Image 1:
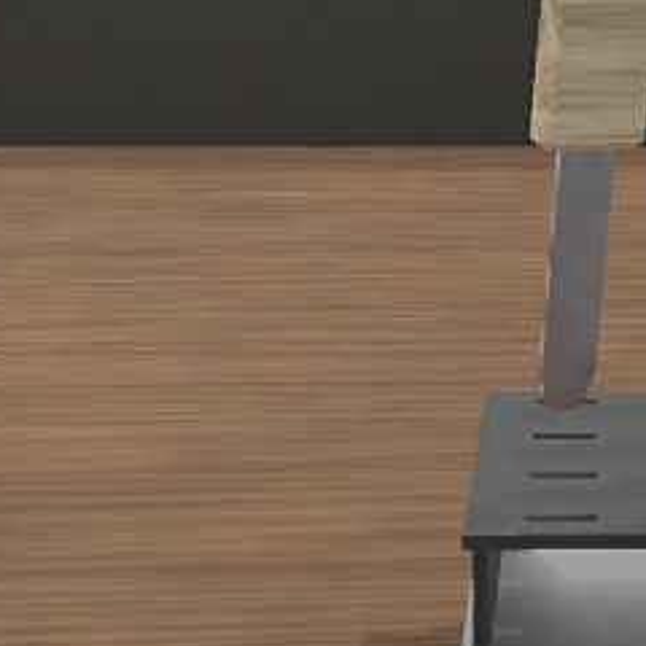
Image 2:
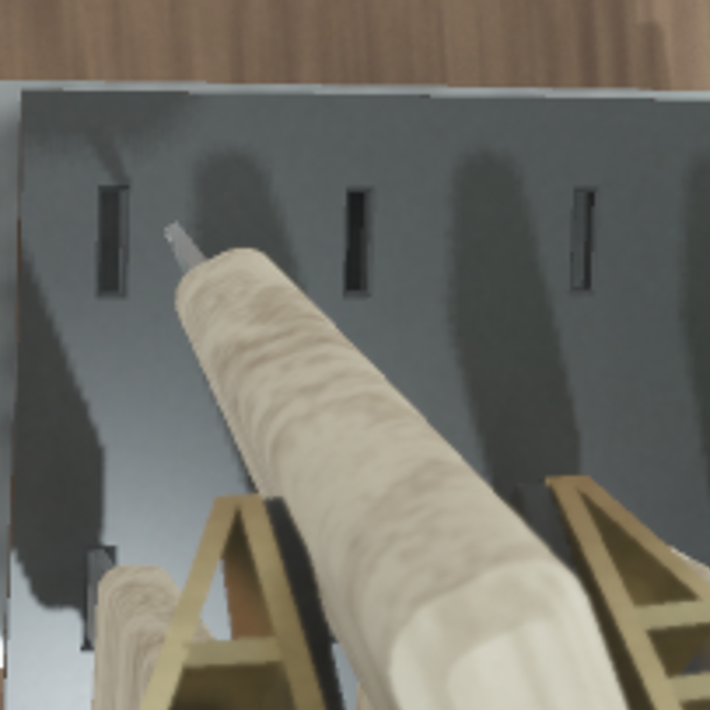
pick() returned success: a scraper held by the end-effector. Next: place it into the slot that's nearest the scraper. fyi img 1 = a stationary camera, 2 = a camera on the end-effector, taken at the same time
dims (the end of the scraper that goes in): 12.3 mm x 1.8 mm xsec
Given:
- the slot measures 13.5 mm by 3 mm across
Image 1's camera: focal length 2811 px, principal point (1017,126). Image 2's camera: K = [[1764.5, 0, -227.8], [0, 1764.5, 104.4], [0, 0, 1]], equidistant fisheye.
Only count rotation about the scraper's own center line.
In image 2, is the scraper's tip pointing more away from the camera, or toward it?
away
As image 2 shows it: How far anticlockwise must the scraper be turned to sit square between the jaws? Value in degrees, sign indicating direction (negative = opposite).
-26.3
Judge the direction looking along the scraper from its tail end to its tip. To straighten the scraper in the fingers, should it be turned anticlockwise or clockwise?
clockwise
